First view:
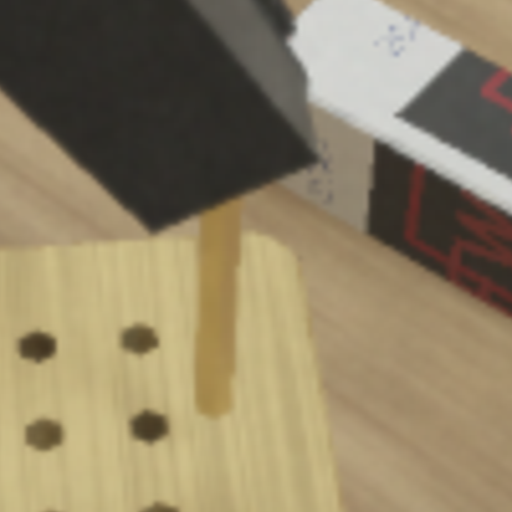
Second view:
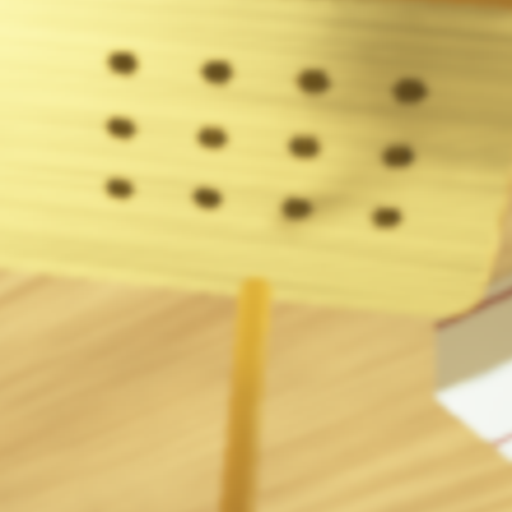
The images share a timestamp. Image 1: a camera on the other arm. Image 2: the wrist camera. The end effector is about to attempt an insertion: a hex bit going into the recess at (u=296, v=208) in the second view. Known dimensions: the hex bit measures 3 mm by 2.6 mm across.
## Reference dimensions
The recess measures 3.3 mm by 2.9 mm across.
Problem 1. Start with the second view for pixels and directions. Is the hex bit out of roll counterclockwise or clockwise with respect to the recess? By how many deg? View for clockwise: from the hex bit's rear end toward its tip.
Can't tell exactly from this view: probably between 22° clockwise and 12° counterclockwise. A closer look or another angle would help.
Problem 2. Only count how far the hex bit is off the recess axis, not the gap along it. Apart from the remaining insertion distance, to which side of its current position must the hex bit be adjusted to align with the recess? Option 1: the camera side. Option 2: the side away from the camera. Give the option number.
1
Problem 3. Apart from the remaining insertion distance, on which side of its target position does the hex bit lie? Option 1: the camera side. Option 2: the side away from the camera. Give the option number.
2
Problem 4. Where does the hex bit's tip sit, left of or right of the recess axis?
Left
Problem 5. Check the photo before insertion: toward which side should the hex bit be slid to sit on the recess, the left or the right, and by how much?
The right, 3.0 mm
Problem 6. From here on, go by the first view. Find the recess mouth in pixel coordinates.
[148, 426]
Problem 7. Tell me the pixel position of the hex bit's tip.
[213, 404]
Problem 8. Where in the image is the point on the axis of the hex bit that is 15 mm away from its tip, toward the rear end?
[218, 268]
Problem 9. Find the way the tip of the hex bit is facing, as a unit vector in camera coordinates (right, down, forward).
[-0.01, 0.71, 0.70]
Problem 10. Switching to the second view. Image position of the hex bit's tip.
[255, 284]
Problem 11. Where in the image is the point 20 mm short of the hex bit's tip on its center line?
[241, 460]
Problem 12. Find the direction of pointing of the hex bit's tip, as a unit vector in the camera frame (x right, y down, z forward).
[0.14, -0.68, 0.72]
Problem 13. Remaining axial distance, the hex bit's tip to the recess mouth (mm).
6.2 mm
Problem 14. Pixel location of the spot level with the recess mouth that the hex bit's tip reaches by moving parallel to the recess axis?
[260, 236]
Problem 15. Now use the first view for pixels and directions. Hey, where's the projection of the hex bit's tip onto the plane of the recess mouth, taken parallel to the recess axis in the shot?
[211, 455]
